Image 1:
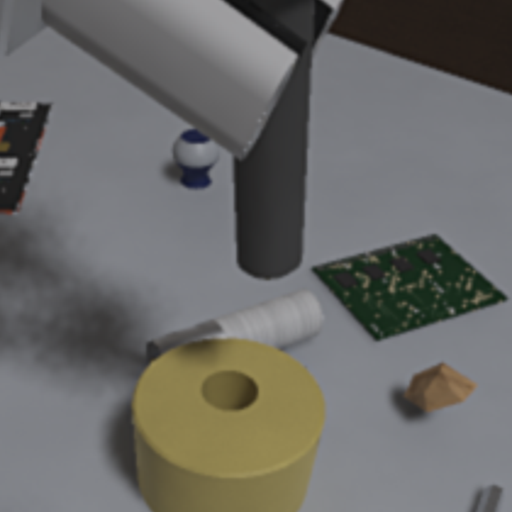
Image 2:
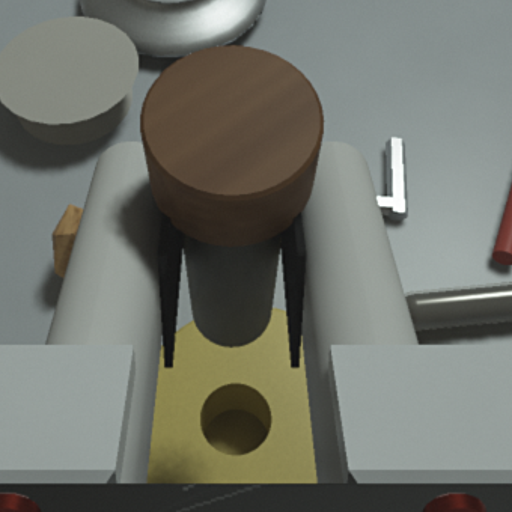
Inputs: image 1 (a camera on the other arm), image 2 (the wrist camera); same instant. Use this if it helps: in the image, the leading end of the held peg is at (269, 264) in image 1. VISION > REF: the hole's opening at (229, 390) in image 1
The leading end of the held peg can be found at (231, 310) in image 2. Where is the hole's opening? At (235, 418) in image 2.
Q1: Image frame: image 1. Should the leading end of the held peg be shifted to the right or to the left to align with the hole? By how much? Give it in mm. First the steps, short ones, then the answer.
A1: Tip at (269, 264), hole at (229, 390)
Gap along the axis ≈ 43.6 mm
Pushed straight in, it lands at (253, 396)
Its miss has a component of 24.1 px to the right
Scale that way ≈ 3.42 px/mm
Offset = 24.1 / 3.42 = 7.0 mm
Final answer: 7.0 mm left
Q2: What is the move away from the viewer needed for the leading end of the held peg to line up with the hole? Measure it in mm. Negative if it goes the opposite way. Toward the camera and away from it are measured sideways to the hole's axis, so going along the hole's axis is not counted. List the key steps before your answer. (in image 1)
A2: Image 1: tip at (269, 264), hole at (229, 390)
Image 2: tip at (231, 310), hole at (235, 418)
Let g be the gap along the axis, d the offset away from image 1's camera, and s the offset to the right in image 1
s ≈ 7.0 mm
In image 1 it looks 30.2 mm out along the axis: 0.72 g + 0.7 d - 0.02 s = 30.2
In image 2 it looks -0.5 mm across the axis (right is positive): -0.96 d - 0.27 s = -0.5
Solving: g = 43.5 mm, d = -1.4 mm
Final answer: 1.4
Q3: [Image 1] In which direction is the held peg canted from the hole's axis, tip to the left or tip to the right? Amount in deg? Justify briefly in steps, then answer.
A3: Tip at (269, 264)
30 mm back along its center line: (269, 131)
If it were straight, that would be at (285, 133)
The difference has a component of 15.6 px to the left
At about 4.94 px/mm, that's 15.6 / 4.94 = 3.2 mm
Its back end leans asin(3.2 / 30) = 6° that way, so its tip points to the right
Final answer: 6° right
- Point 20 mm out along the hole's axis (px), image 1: (234, 336)
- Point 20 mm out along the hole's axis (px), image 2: (235, 388)
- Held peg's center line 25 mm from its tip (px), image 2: (231, 261)
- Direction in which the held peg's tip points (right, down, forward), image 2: [0.00, 0.51, 0.86]
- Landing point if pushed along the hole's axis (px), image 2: (233, 388)
